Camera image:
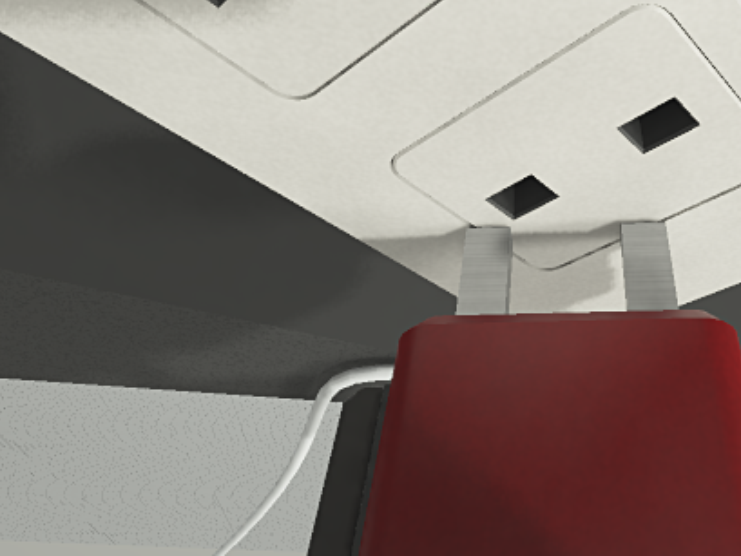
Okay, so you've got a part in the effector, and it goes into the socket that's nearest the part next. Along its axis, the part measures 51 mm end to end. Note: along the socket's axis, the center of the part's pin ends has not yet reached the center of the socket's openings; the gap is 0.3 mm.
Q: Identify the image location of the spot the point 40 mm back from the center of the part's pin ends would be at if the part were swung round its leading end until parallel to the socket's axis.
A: (574, 554)
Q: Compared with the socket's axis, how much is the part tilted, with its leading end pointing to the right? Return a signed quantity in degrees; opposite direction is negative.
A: 1
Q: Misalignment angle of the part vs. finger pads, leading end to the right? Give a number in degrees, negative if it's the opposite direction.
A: 0
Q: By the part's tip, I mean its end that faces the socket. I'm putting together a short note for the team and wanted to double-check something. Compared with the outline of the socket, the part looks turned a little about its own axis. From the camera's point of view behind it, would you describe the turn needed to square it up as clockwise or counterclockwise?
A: Counterclockwise
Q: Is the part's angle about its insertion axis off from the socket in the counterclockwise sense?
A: No.
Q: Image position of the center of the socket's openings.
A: (586, 164)
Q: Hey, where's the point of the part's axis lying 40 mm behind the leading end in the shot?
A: (570, 552)
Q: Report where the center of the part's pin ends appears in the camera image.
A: (566, 231)
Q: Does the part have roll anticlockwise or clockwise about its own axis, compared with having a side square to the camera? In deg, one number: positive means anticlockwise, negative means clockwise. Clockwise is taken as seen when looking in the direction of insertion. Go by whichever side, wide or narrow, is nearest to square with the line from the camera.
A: 2
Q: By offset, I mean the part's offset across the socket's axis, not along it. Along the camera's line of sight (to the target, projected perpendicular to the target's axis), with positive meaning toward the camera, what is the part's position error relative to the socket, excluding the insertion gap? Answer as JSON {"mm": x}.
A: {"mm": -13.9}
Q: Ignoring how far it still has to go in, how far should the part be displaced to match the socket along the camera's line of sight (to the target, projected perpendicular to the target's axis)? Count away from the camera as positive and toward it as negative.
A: -13.9 mm
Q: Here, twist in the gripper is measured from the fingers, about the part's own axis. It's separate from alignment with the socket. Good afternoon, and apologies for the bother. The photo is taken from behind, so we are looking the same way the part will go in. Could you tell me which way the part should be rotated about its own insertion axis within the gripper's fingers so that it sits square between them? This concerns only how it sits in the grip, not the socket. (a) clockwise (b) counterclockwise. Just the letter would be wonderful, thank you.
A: a
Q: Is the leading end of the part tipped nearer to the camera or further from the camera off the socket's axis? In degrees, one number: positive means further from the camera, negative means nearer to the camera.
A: 1
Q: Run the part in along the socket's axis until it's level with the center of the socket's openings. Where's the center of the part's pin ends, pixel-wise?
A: (565, 229)
